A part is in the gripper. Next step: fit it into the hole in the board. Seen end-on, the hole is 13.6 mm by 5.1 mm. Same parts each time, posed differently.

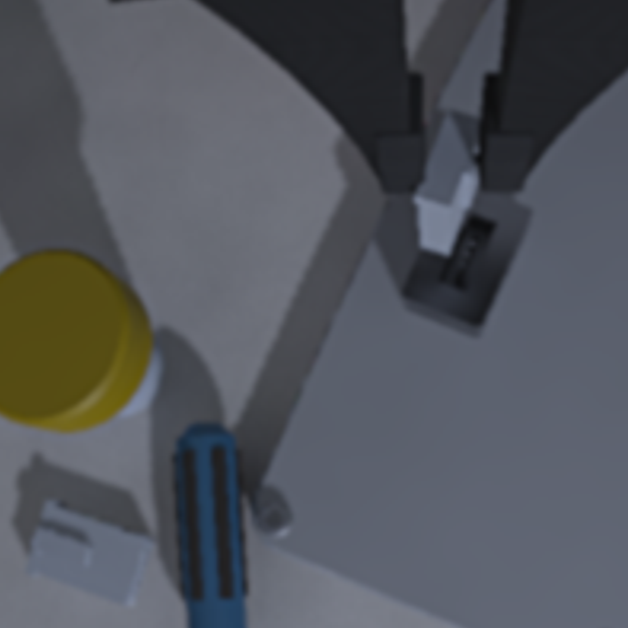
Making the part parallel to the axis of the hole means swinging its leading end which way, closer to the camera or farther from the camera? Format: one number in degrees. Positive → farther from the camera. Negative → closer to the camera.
4
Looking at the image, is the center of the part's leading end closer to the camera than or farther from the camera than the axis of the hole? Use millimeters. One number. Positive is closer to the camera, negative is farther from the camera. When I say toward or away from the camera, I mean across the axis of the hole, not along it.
-2.4
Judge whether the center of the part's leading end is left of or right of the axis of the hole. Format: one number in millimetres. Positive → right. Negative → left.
-3.3
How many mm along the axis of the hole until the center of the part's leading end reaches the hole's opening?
12.3 mm

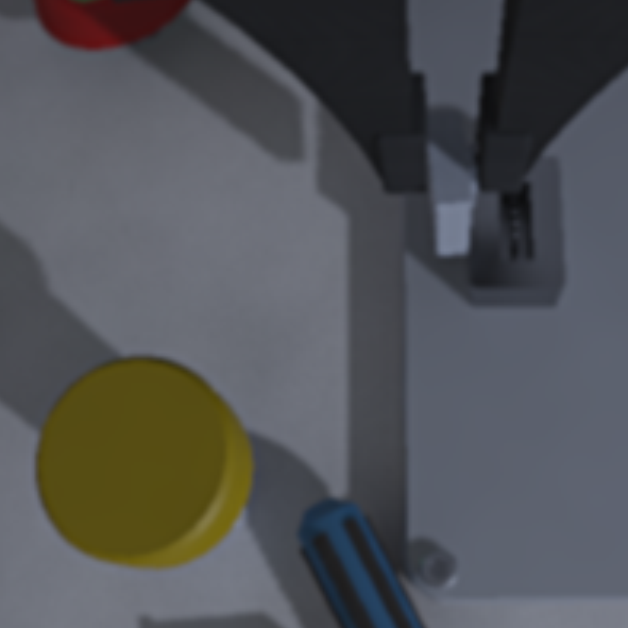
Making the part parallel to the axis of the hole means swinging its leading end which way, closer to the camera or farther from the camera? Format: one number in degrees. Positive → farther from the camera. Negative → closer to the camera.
0
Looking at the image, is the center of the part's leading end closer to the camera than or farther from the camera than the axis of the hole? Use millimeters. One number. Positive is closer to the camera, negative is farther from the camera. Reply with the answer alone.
1.2
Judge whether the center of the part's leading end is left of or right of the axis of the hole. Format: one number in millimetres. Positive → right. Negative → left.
-10.6
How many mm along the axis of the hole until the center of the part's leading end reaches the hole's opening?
0.7 mm

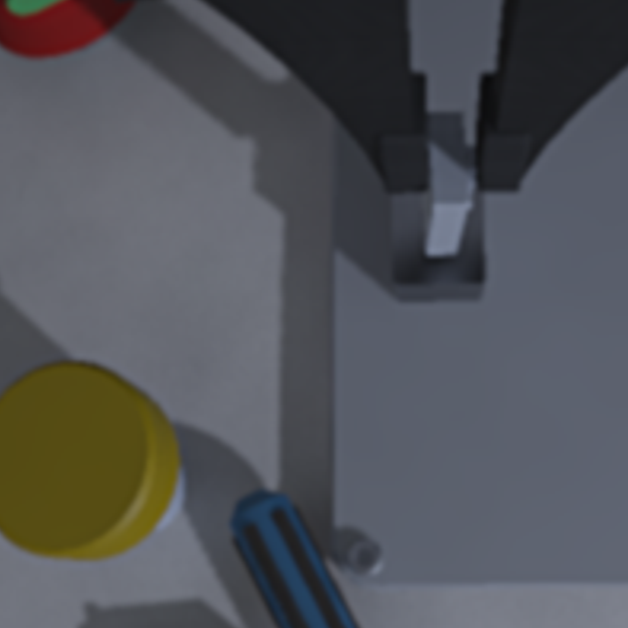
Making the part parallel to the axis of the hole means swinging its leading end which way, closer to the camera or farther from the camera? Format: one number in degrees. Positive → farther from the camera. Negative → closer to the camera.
1
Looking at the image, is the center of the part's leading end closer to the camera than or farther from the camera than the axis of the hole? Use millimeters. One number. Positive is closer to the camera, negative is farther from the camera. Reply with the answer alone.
1.9
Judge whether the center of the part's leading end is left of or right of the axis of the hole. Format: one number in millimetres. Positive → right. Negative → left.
0.0
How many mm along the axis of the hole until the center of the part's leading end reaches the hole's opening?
4.8 mm

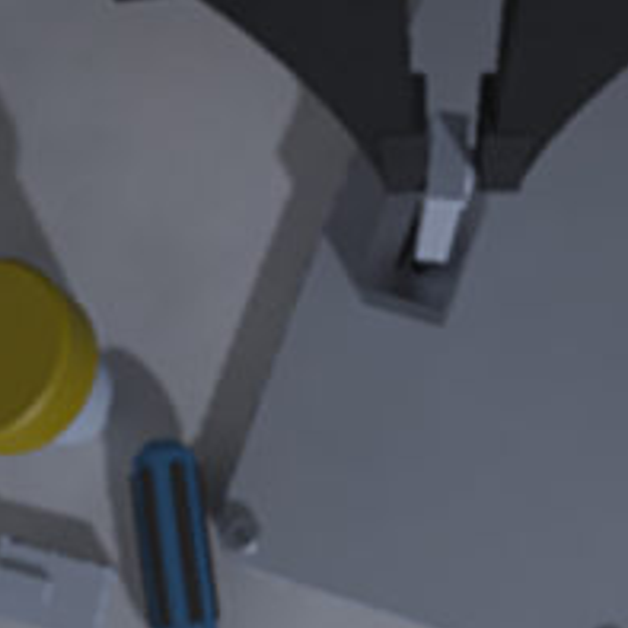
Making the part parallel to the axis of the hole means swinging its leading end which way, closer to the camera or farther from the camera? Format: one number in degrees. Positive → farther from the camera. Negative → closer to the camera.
5
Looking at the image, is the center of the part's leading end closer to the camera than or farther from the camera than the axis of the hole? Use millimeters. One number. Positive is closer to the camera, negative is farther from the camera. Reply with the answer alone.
-0.1
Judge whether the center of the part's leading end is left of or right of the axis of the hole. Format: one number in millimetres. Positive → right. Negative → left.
1.6
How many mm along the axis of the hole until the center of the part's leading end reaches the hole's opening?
4.2 mm

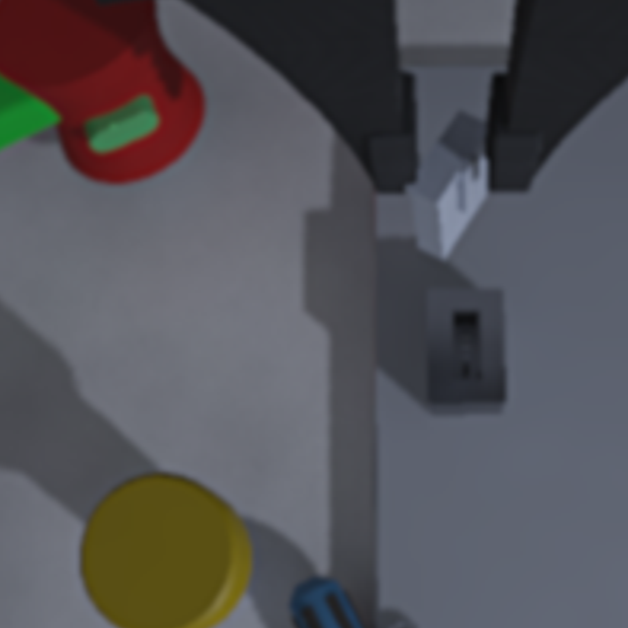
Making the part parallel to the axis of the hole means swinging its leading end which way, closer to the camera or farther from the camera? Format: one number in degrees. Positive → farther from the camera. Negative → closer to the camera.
1
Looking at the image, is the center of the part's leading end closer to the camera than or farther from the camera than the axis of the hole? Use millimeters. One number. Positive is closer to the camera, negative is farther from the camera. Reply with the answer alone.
-9.2
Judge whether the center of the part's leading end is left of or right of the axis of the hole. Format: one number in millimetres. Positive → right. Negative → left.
-3.8
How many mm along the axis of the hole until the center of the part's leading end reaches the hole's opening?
36.9 mm

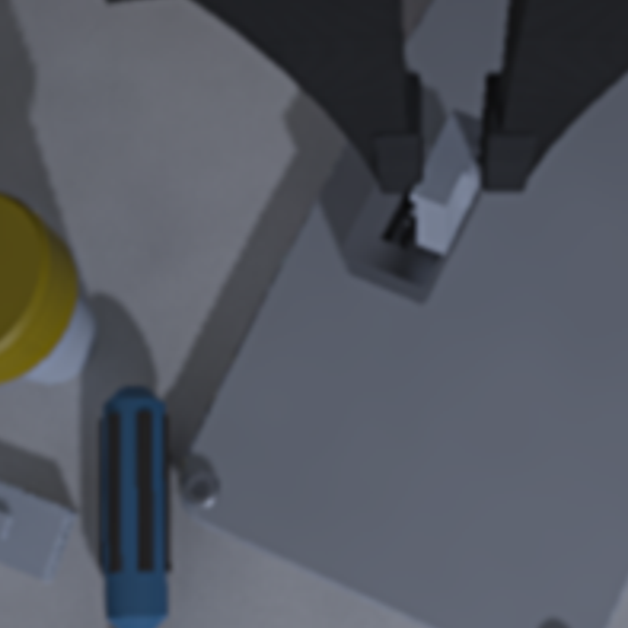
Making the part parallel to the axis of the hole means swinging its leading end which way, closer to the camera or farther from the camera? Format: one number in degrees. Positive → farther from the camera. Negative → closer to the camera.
0
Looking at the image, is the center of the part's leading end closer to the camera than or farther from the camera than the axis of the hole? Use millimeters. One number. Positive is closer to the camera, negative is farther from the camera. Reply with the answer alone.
2.3
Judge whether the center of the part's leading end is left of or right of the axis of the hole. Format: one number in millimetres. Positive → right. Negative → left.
5.5
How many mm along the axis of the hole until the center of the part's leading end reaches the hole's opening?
2.9 mm

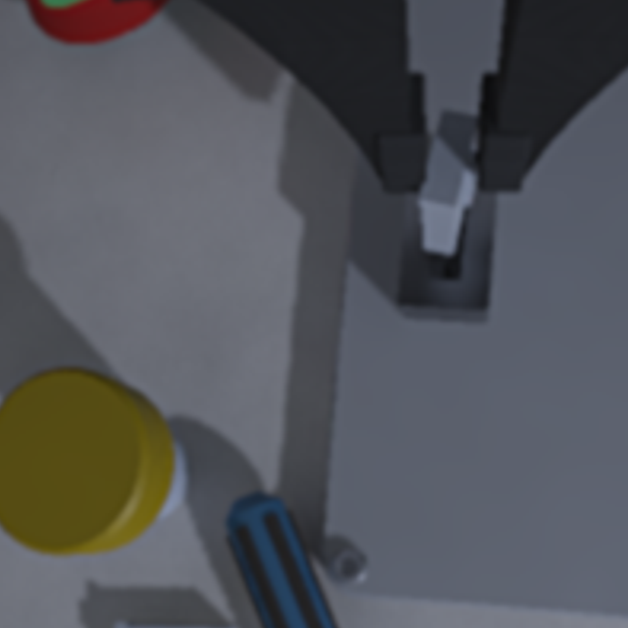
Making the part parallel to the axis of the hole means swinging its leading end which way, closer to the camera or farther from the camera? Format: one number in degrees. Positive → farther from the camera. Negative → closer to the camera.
3
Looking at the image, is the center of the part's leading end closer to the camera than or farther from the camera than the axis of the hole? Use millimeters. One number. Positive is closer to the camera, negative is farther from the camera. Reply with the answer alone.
-2.2
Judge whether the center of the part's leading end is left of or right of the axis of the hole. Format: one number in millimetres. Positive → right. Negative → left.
0.4
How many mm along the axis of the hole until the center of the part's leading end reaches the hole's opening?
6.7 mm
